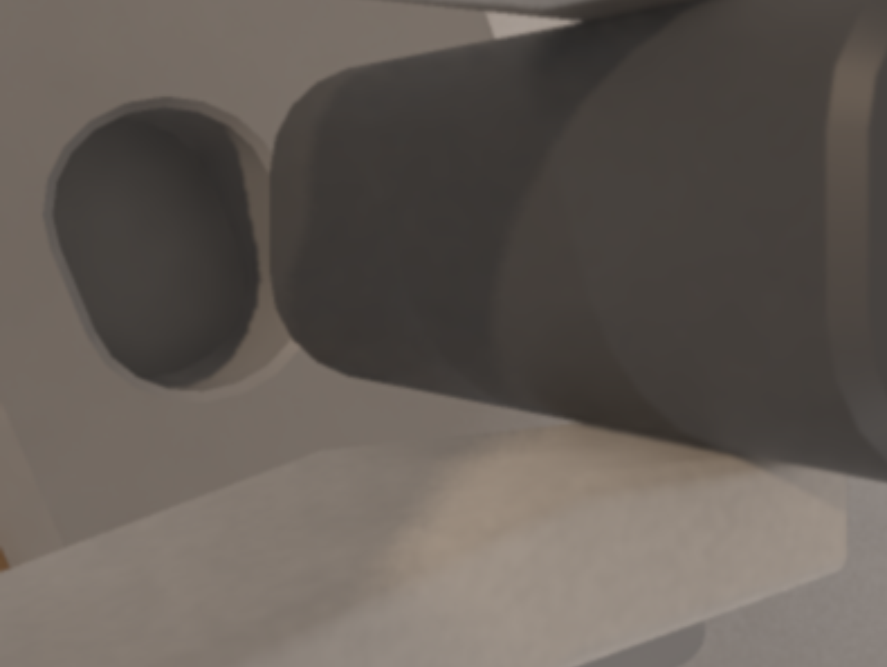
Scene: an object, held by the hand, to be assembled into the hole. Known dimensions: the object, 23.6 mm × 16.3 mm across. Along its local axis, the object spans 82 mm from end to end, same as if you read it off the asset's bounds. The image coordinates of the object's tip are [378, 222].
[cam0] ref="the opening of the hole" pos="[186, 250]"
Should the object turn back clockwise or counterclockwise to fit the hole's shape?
counterclockwise
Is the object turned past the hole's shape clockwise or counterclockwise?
clockwise
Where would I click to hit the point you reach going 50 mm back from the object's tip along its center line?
[674, 222]
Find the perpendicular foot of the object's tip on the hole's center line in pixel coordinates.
[318, 254]
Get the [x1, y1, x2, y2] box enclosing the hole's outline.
[55, 108, 308, 391]
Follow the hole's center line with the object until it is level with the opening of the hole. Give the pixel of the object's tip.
[238, 223]
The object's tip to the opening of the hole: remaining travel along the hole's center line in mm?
Unclear when looking along the axis: about 26 to 47 mm. A look from the side would help.
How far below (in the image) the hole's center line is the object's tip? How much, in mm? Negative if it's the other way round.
-2.4
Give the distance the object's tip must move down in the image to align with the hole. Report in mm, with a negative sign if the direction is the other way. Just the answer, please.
+2.4
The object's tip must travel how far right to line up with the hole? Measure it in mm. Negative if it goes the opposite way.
-4.4
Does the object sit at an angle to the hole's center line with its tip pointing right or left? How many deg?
0°
